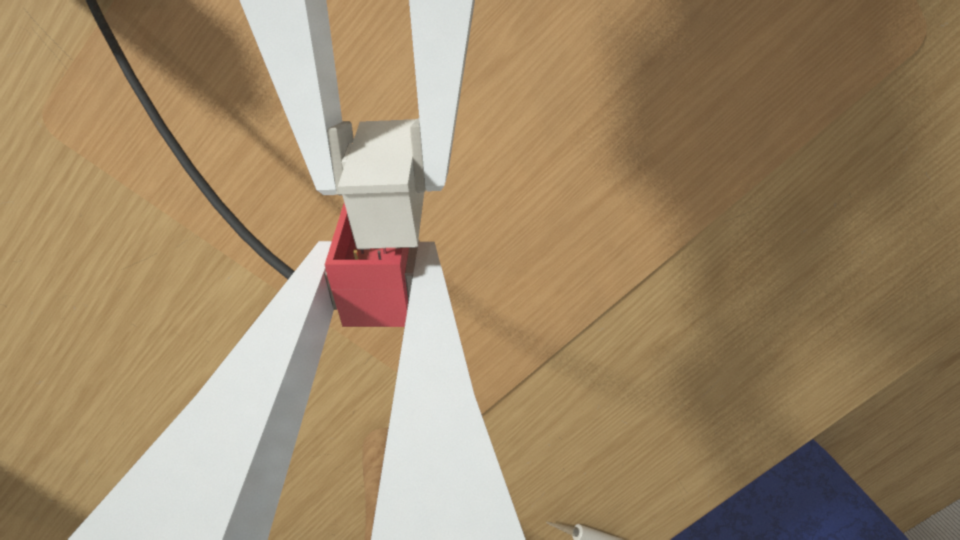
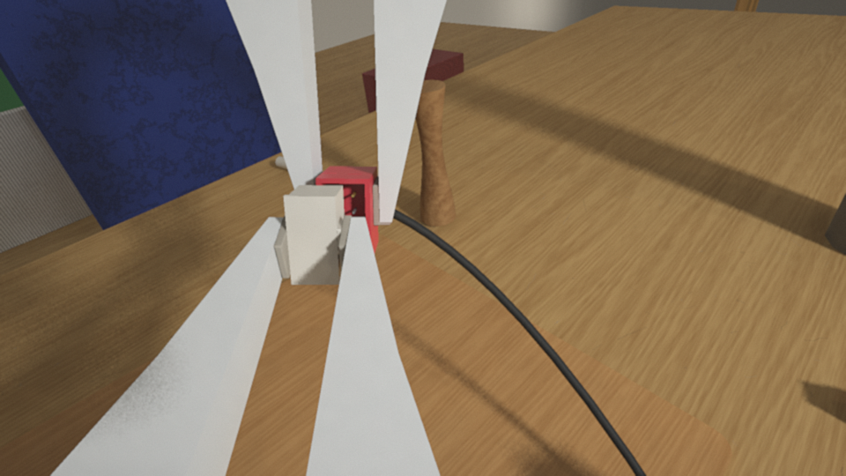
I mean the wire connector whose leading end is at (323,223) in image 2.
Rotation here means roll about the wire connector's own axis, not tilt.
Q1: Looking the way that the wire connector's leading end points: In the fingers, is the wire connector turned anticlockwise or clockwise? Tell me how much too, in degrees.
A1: 0 deg
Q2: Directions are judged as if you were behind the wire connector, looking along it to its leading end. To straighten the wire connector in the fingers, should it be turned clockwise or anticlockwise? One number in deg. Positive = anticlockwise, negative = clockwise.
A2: 0
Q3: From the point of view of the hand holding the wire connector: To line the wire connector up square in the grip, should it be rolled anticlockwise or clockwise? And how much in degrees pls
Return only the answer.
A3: 0 deg
